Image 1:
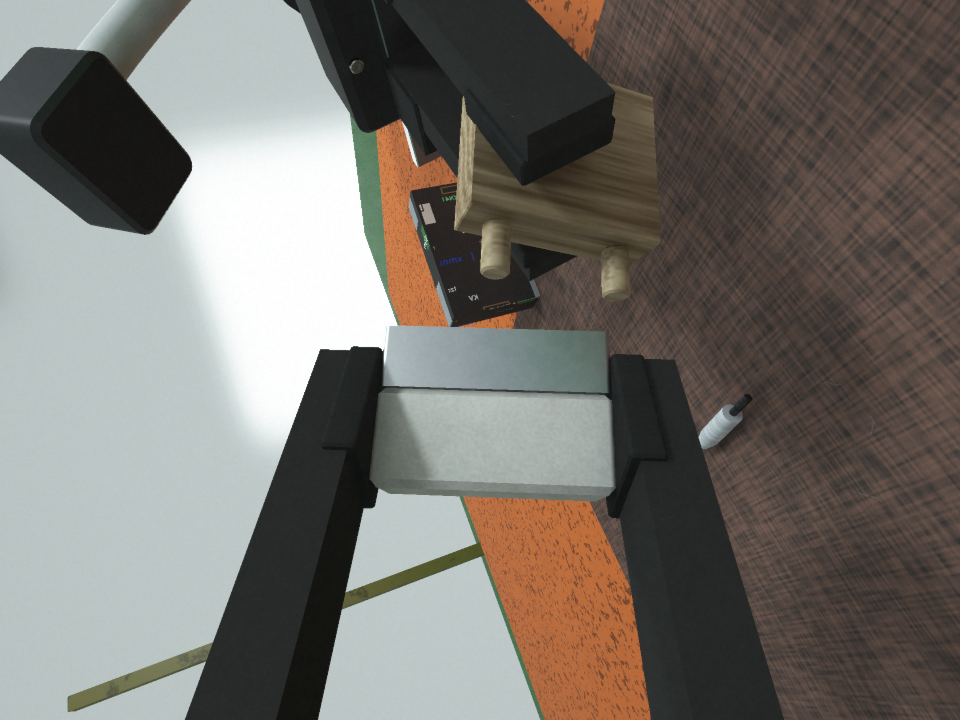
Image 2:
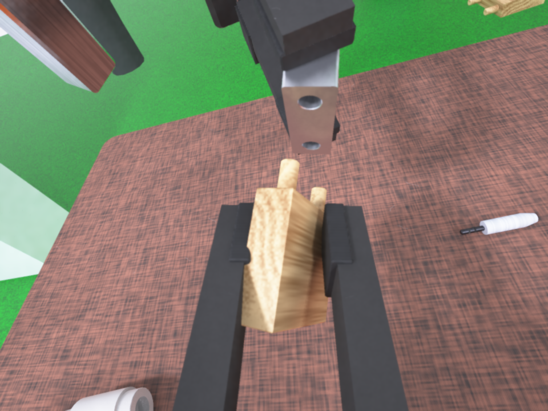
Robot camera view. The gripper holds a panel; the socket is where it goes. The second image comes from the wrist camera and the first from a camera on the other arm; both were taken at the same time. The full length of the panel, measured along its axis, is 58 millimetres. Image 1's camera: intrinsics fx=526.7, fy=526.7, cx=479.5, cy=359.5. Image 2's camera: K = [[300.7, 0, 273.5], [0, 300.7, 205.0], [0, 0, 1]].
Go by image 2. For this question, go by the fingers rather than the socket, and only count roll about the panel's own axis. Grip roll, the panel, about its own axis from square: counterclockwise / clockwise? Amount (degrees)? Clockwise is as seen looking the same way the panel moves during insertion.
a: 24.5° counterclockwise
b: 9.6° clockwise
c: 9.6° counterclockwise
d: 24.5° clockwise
a

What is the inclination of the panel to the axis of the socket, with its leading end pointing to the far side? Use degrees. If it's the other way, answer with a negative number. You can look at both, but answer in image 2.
-0.6

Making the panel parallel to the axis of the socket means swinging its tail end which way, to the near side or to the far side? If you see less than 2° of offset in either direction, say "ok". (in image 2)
ok

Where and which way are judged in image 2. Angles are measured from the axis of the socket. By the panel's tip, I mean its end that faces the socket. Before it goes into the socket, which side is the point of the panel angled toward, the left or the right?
It's angled toward the right.

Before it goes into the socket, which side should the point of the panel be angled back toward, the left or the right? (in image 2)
It should be angled back toward the left.

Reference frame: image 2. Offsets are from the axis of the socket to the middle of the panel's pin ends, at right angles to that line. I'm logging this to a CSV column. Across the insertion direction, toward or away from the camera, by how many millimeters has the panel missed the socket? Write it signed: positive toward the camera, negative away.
-14.4

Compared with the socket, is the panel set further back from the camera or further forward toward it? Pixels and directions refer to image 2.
Further back

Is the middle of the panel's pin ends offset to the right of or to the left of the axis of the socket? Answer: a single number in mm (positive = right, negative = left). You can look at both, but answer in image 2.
-0.3

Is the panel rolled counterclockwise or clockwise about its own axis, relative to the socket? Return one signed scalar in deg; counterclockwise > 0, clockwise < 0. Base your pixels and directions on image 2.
+19.8

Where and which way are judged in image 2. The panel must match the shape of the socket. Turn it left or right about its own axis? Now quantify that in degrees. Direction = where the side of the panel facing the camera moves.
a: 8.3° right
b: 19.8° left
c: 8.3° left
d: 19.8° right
d
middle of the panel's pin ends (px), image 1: (557, 286)
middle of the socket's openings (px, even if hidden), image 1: (496, 342)
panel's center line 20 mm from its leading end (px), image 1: (558, 212)
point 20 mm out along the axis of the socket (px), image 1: (498, 266)
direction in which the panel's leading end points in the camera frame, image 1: [-0.04, 0.96, -0.27]
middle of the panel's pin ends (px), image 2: (306, 176)
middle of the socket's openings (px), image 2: (310, 127)
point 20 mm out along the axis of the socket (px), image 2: (307, 177)
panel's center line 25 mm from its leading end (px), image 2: (298, 236)
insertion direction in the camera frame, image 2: [0.09, -0.97, 0.24]
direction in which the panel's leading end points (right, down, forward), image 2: [0.15, -0.96, 0.22]
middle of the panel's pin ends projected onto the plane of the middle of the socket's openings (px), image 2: (308, 144)
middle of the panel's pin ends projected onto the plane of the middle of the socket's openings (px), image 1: (558, 342)
